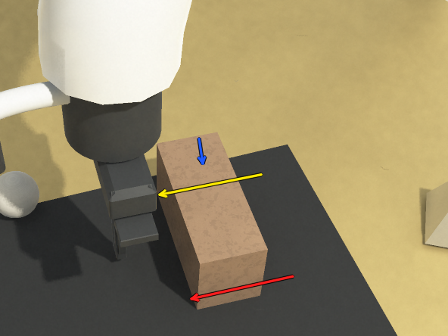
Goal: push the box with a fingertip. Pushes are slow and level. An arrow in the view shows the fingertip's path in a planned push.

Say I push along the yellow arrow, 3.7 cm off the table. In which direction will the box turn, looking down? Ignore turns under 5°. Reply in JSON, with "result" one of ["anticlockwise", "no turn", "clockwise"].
{"result": "anticlockwise"}
